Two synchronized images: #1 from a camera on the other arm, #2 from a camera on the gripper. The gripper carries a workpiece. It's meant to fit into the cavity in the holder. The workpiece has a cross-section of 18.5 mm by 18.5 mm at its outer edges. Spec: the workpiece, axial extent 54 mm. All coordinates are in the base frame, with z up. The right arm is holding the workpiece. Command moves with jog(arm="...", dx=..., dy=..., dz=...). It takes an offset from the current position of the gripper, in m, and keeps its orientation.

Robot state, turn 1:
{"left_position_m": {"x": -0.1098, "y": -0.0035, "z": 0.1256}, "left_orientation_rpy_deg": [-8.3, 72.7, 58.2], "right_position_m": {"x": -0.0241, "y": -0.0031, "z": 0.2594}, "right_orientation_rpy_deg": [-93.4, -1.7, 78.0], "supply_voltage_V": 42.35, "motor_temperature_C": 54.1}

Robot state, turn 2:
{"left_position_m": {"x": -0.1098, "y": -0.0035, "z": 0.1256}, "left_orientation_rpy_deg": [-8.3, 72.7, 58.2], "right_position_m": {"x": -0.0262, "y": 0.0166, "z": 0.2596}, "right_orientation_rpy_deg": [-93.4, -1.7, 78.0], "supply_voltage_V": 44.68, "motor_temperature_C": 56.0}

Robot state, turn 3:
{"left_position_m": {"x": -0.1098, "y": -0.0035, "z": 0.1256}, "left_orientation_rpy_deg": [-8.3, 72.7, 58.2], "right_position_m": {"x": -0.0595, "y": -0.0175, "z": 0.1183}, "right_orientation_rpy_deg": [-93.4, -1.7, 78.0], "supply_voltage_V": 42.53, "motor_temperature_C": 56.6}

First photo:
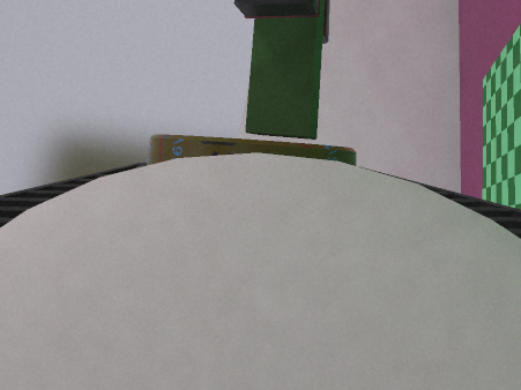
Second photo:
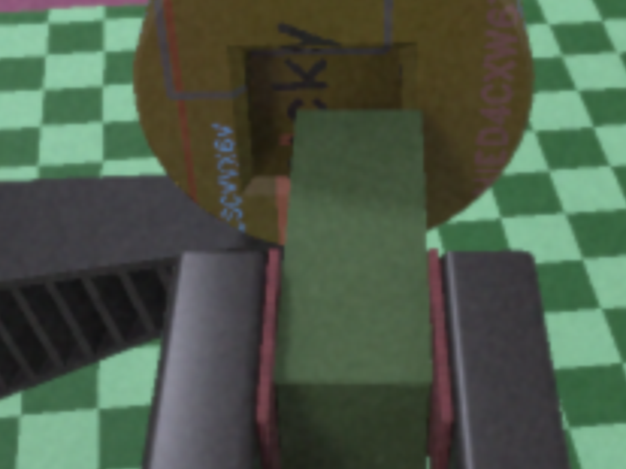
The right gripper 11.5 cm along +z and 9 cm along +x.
jog(arm="right", dx=0.0900, dy=0.0000, dz=0.1150)
